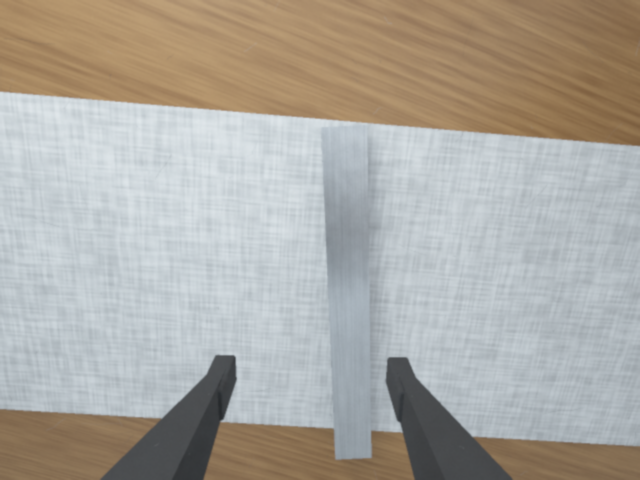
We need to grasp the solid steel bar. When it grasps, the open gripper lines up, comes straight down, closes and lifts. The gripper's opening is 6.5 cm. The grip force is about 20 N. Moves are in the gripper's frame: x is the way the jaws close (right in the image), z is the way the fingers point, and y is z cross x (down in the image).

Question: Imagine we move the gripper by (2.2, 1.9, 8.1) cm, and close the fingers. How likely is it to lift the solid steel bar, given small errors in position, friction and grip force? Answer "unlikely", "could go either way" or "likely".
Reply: could go either way
